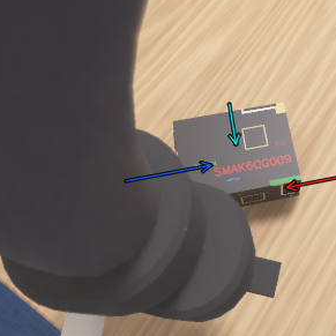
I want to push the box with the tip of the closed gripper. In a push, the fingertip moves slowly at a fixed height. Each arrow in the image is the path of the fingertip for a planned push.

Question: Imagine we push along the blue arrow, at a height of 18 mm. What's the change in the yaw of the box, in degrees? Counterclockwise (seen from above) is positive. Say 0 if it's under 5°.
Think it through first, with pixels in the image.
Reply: The push goes from (125, 181) to (210, 165).
In the image, it goes mostly right.
The center of mass is at (237, 159).
The push's line passes through the center of mass.
Pushing right, through the center of mass, slides it with almost no turn.
Answer: 0
